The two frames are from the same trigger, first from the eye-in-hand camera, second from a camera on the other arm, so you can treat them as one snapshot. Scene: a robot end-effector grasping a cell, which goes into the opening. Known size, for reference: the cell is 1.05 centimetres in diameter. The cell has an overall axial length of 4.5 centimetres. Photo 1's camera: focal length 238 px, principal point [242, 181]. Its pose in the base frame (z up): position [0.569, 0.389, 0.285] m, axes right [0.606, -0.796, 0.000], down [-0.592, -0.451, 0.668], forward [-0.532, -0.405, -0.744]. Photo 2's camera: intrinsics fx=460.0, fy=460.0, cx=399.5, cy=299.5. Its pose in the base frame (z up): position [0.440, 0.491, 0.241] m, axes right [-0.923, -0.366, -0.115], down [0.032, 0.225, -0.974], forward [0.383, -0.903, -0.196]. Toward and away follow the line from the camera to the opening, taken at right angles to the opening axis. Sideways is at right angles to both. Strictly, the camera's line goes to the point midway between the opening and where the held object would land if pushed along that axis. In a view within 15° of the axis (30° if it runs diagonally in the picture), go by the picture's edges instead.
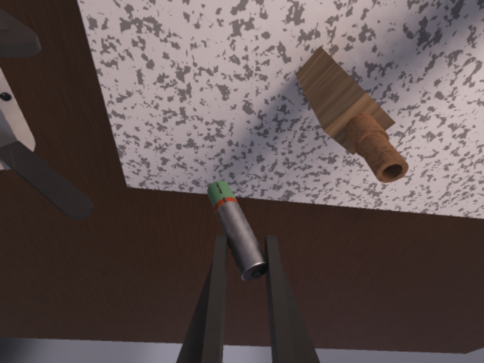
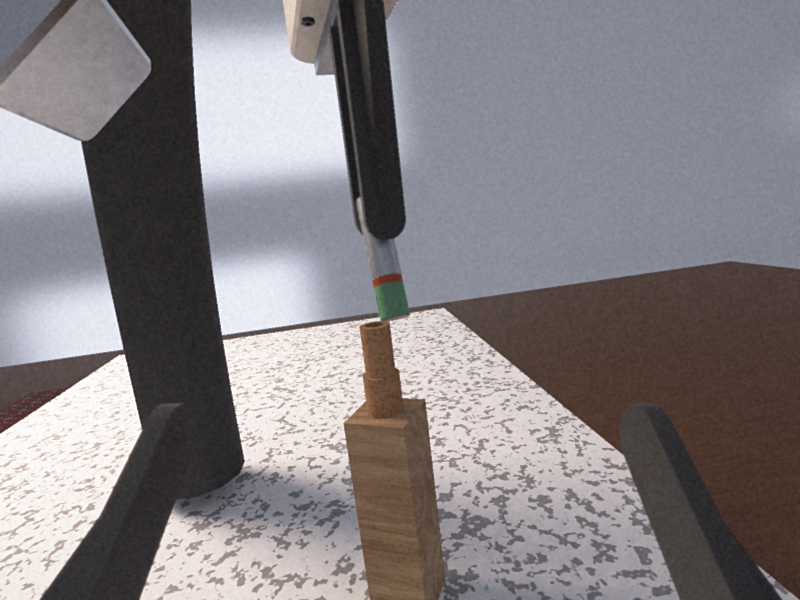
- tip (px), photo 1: [217, 188]
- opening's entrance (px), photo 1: [392, 171]
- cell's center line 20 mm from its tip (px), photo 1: [232, 220]
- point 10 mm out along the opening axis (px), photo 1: [400, 183]
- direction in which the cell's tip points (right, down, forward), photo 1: [-0.36, -0.62, 0.69]
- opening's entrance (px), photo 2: [374, 324]
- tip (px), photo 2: [395, 318]
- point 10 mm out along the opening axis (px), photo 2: [372, 307]
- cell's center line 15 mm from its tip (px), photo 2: [386, 276]
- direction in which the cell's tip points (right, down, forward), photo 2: [0.20, 0.97, -0.16]
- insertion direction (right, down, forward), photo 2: [0.11, 0.97, 0.20]
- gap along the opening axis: 25.7 mm
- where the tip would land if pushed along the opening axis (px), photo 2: [403, 389]
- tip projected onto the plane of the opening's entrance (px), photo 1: [221, 156]
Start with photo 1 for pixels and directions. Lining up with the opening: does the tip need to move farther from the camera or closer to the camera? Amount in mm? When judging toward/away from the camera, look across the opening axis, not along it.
51.0 mm farther
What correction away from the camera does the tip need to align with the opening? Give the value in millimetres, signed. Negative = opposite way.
51.0
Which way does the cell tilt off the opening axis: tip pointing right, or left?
left
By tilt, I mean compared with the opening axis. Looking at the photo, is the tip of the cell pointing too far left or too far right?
It's pointing too far left.
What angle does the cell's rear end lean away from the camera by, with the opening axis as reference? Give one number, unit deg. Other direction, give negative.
9
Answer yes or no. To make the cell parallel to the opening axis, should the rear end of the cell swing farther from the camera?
no
